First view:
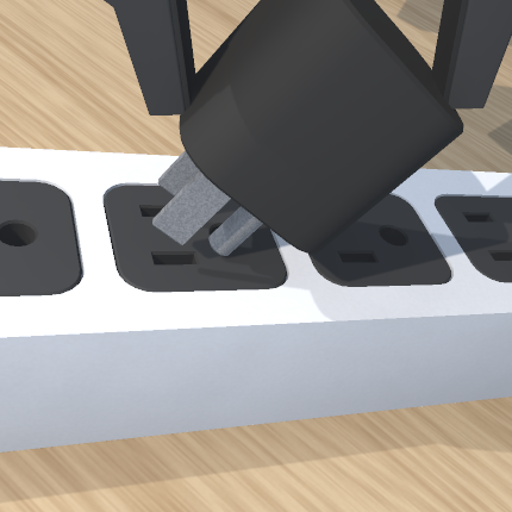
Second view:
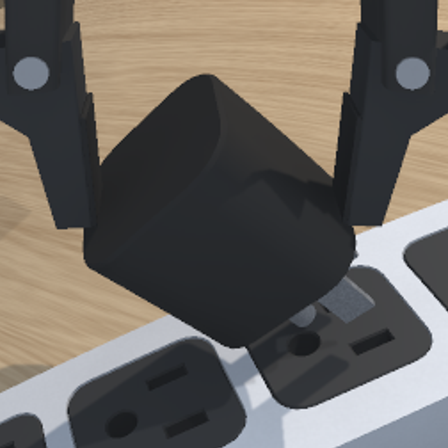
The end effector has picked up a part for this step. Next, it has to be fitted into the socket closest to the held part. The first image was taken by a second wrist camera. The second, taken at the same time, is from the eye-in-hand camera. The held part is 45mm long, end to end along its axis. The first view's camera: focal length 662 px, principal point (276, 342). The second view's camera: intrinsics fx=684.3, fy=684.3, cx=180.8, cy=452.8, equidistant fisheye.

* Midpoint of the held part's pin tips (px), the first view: (192, 228)
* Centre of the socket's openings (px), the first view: (196, 234)
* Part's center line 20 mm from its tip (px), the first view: (270, 152)
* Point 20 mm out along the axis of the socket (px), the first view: (216, 141)
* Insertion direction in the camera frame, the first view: [-0.26, 0.64, 0.73]
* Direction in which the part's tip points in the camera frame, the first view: [-0.70, 0.54, 0.47]
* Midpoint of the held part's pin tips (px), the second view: (331, 301)
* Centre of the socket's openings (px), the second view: (331, 330)
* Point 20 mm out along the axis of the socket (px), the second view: (314, 248)
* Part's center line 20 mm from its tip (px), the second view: (260, 246)
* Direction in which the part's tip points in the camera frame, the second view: [0.73, 0.32, 0.61]
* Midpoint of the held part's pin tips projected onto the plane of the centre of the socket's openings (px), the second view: (334, 316)
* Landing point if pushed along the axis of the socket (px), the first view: (188, 245)
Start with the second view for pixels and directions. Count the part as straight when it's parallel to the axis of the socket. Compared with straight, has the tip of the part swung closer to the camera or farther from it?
farther
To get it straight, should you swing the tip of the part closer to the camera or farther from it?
closer
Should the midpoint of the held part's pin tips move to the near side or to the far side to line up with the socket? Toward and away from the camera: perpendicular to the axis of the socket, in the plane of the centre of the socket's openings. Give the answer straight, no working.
Near side
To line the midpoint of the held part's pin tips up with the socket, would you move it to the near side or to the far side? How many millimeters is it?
3.7 mm to the near side
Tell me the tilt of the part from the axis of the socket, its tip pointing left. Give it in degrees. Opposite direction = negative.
-29.4
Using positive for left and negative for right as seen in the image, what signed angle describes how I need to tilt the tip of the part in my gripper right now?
29.4°
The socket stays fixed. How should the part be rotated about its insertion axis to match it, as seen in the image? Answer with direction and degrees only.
counterclockwise 16.3 degrees
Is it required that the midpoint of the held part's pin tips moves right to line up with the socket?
No
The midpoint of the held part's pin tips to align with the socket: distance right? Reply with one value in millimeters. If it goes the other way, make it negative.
-1.0
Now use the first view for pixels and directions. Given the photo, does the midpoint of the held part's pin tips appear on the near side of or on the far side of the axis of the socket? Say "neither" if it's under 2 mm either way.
Near side
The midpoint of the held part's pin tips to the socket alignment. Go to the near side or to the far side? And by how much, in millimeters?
3.7 mm to the far side
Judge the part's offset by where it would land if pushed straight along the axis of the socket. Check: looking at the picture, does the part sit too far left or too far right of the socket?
Too far left
